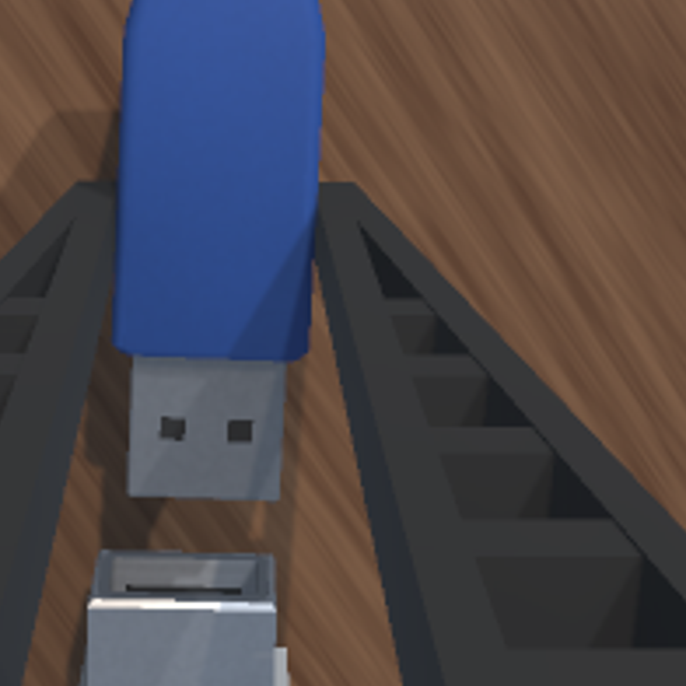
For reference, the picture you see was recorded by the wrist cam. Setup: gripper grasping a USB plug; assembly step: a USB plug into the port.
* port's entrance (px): [184, 575]
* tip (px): [203, 486]
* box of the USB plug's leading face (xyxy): [126, 469, 279, 503]
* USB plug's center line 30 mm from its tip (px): [220, 116]
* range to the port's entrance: 11.4 cm
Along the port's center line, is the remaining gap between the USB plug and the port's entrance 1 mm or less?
no
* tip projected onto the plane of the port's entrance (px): [200, 596]
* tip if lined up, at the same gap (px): [186, 468]
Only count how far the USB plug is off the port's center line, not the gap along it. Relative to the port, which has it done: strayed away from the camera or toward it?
toward
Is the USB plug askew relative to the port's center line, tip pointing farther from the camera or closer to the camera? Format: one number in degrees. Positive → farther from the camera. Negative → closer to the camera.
-2
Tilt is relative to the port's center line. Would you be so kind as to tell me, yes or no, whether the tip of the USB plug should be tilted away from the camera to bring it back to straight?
Yes
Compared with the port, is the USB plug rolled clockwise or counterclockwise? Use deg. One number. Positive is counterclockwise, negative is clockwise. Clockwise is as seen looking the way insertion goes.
1
